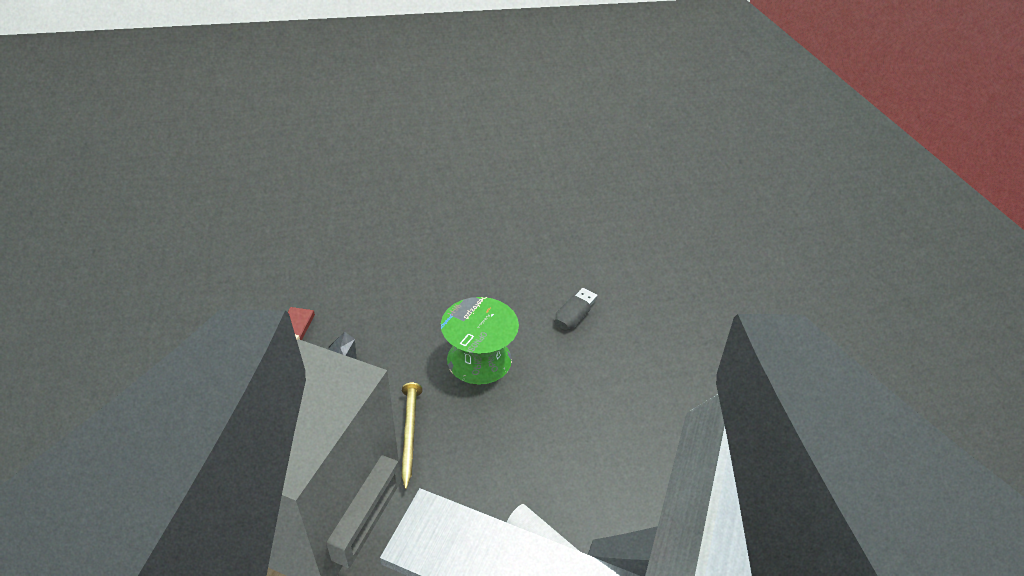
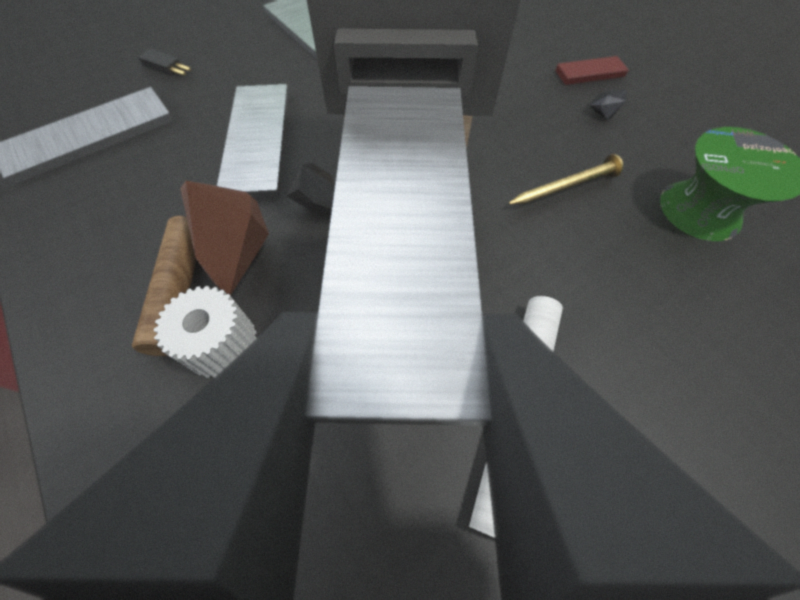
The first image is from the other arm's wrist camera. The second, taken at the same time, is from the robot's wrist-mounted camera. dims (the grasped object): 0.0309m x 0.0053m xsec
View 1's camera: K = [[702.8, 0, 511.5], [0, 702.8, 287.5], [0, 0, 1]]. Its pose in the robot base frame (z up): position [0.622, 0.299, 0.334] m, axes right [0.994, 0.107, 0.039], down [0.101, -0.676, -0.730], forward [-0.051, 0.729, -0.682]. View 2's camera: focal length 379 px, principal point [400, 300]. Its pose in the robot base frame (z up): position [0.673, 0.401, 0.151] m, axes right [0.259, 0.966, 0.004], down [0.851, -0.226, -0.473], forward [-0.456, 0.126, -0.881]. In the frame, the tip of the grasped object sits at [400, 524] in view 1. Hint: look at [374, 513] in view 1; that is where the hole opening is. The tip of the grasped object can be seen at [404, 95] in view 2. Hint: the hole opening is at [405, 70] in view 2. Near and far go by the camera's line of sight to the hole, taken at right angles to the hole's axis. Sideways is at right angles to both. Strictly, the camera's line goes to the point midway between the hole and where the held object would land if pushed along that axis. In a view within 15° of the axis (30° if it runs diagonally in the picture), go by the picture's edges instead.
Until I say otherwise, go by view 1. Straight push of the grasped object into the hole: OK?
Yes. It's lined up and straight, so slide it straight in.
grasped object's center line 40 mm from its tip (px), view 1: [497, 565]
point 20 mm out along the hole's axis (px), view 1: [421, 532]
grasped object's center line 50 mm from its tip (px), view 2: [401, 237]
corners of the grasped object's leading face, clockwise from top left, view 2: [348, 86], [460, 87], [457, 105], [350, 103]
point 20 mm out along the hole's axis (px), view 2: [405, 114]
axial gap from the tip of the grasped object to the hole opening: 11.3 mm
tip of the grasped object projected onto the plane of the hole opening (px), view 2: [404, 72]
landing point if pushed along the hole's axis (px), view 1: [374, 514]
